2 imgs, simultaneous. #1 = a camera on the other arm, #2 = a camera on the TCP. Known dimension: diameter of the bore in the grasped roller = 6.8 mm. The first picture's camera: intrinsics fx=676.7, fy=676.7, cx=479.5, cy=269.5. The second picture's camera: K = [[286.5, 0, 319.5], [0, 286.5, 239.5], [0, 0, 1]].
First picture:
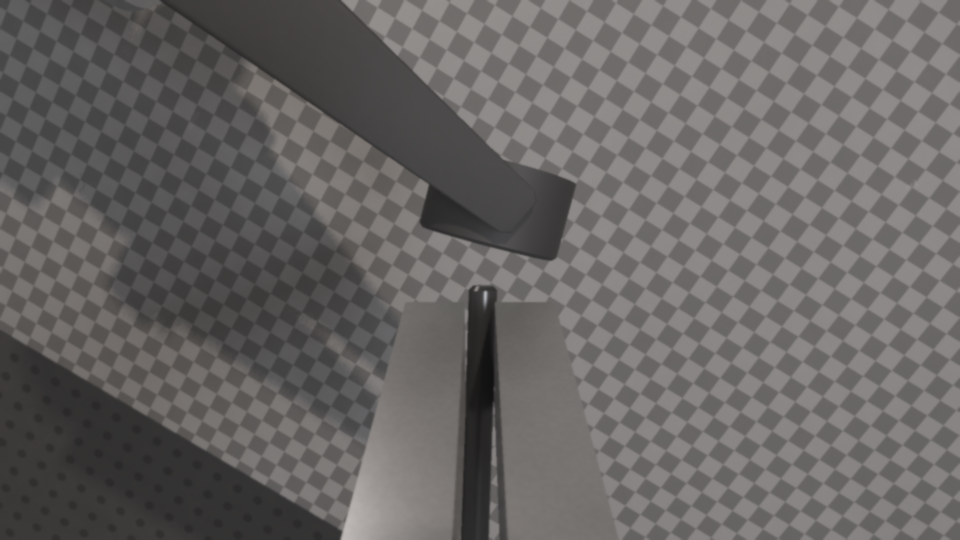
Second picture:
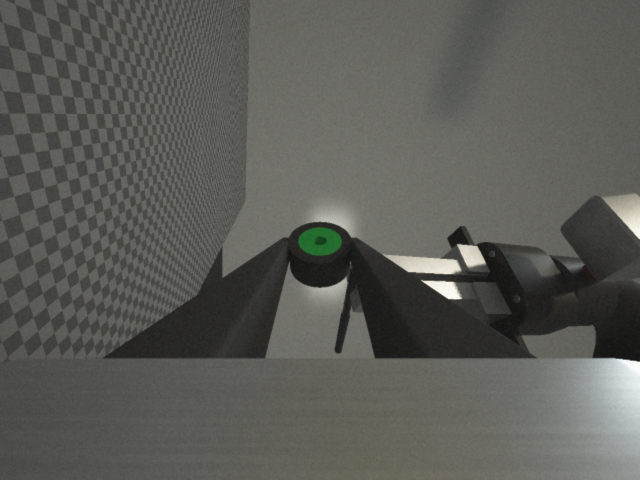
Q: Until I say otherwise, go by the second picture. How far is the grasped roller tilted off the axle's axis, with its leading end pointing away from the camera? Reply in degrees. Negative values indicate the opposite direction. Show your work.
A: If it were straight, the grasped roller would be seen about 32° from end-on
It's seen about 45° from end-on
Its rear end leans 45 - 32 = 13° away from the camera, so its leading end points toward the camera
Answer: -13

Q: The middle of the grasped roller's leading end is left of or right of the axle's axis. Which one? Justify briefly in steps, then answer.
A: Leading end at (319, 265), axle at (354, 271)
Gap along the axis ≈ 8.0 mm
Pushed straight on, it lands at (319, 273)
Its miss has a component of 34.5 px left
Scale that way ≈ 1.74 px/mm
Offset = 34.5 / 1.74 = 19.8 mm
Answer: left

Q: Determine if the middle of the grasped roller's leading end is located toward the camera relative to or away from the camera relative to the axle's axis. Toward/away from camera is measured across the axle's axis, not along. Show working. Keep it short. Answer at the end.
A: The second picture: leading end at (319, 265), axle at (354, 271)
The first picture: leading end at (487, 243), axle at (483, 285)
Let g be the gap along the axis, d the offset away from the second picture's camera, and s the offset to the right in the second picture
s ≈ -19.8 mm
In the second picture it looks -1.3 mm out along the axis: 0.53 g + 0.85 d + 0.1 s = -1.3
In the first picture it looks 9.8 mm out along the axis: 1.0 g - 0.02 d - 0.09 s = 9.8
Solving: g = 7.9 mm, d = -4.1 mm
Answer: toward
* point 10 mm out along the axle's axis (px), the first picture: (484, 236)
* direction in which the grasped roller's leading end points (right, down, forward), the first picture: [-0.25, 0.96, 0.08]
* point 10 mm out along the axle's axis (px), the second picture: (356, 261)
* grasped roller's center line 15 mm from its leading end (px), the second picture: (319, 245)
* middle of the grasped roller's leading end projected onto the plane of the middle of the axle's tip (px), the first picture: (485, 277)

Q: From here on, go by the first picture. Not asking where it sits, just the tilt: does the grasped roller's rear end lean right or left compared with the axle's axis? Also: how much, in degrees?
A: right, 13°

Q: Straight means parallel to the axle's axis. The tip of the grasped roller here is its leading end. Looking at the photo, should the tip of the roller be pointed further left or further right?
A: It should be pointed further right.
